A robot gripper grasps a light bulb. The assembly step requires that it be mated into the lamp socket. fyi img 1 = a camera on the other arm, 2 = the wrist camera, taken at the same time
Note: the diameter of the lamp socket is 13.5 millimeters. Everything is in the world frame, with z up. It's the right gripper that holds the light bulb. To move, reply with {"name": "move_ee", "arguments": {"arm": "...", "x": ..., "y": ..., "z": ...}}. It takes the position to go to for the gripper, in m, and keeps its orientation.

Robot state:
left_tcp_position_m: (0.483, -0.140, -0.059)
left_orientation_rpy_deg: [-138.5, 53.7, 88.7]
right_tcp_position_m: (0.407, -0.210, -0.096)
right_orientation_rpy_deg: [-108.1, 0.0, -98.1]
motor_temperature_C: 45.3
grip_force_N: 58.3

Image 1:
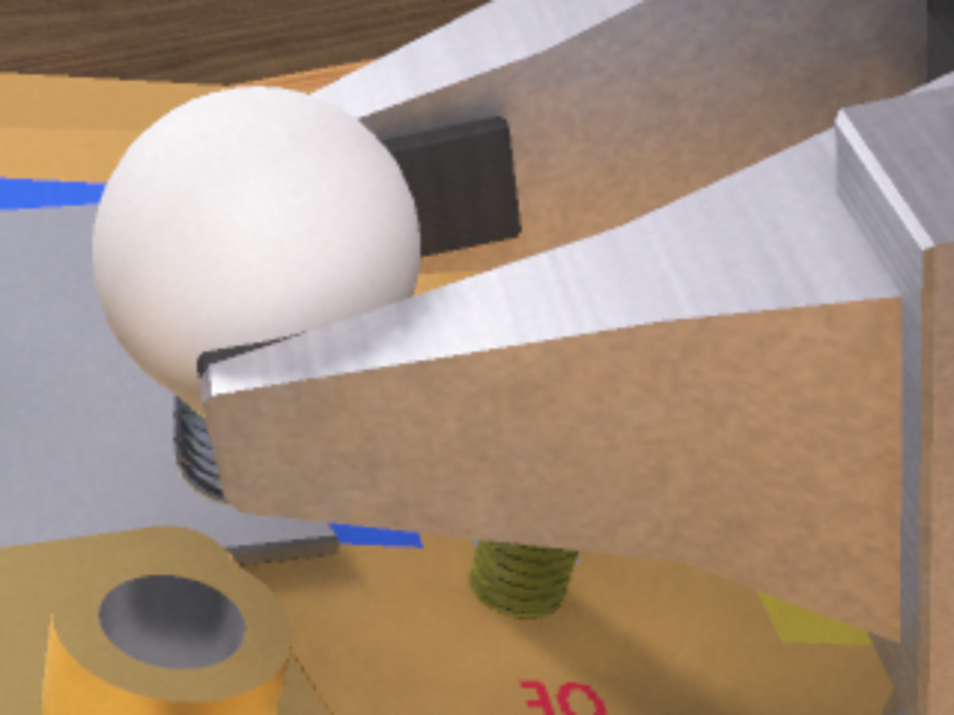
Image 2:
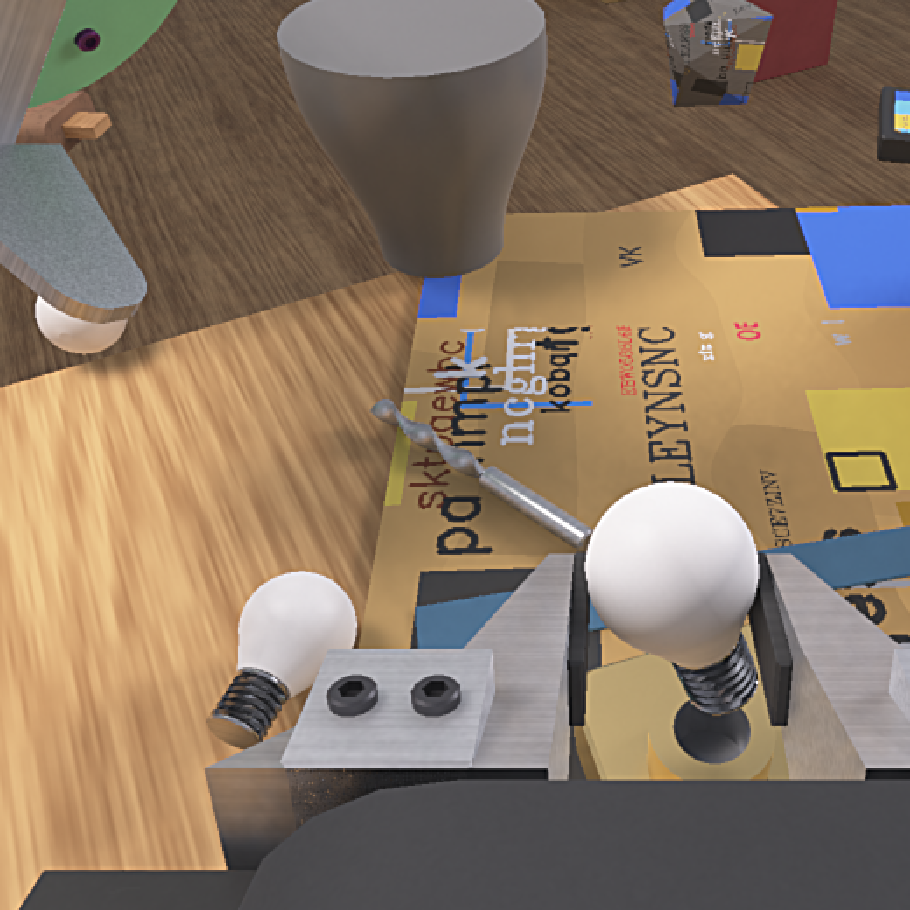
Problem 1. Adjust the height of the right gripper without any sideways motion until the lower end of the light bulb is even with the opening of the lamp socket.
{"name": "move_ee", "arguments": {"arm": "right", "x": 0.407, "y": -0.210, "z": -0.115}}
